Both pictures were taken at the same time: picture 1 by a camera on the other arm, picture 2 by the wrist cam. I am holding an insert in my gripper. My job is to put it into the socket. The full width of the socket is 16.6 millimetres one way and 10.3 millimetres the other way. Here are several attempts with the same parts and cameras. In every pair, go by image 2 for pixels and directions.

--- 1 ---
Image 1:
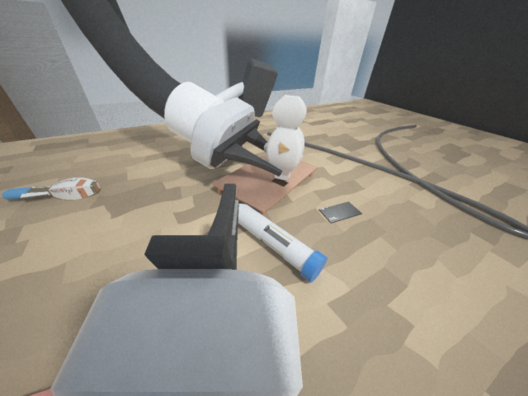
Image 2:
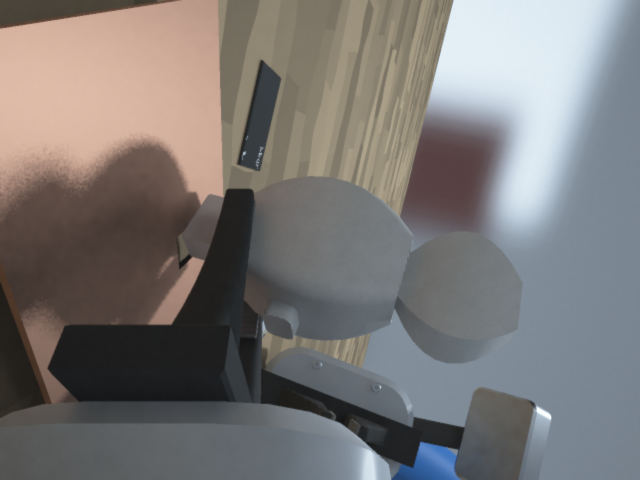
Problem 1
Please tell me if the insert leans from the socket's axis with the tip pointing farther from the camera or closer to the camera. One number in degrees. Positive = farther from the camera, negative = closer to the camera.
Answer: 0.0
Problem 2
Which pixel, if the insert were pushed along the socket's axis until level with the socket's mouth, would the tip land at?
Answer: (190, 222)
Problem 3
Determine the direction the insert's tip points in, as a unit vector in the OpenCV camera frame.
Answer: [-0.94, -0.25, 0.22]
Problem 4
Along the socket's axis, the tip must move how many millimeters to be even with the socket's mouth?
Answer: 2.4 mm

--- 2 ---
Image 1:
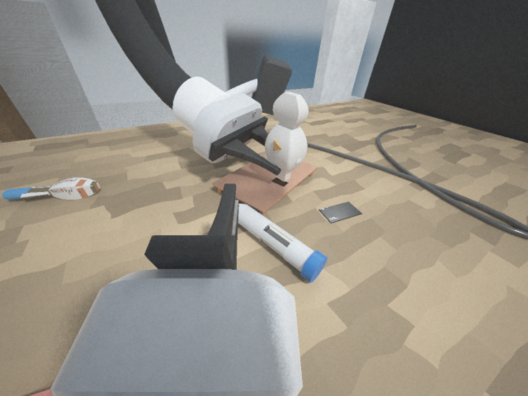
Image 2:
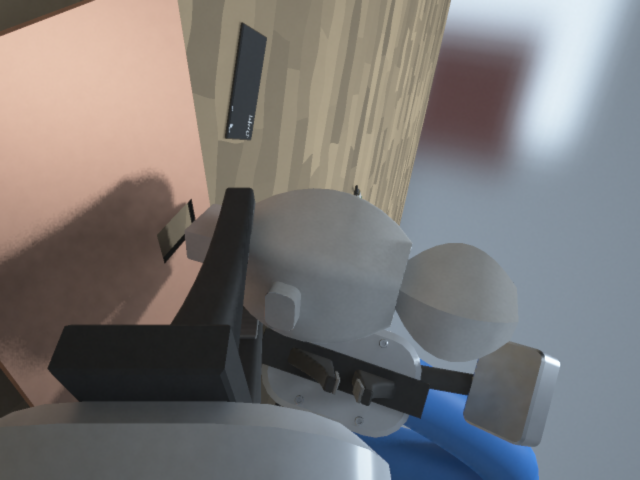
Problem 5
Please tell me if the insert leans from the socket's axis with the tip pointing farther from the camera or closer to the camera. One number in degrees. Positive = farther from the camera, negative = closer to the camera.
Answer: -1.1
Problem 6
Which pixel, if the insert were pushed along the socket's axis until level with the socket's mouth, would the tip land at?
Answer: (180, 224)
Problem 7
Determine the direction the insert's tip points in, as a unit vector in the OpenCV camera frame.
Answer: [-0.95, -0.24, 0.21]
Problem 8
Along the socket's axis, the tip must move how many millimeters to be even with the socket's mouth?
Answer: 5.9 mm

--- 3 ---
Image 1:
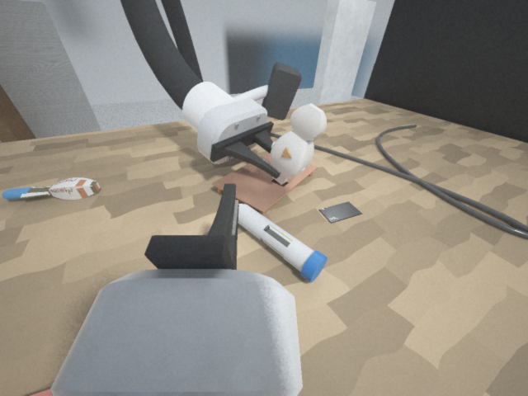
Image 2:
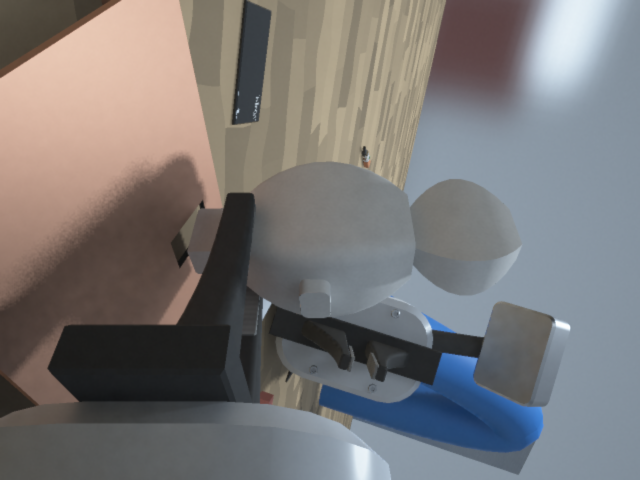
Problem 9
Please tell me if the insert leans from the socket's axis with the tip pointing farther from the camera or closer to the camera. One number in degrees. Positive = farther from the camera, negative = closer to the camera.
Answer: -8.7
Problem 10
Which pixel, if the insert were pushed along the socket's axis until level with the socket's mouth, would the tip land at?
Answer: (188, 238)
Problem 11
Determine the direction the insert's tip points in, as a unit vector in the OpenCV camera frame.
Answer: [-1.00, 0.02, 0.04]
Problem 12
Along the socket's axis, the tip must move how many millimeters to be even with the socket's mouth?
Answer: 2.6 mm
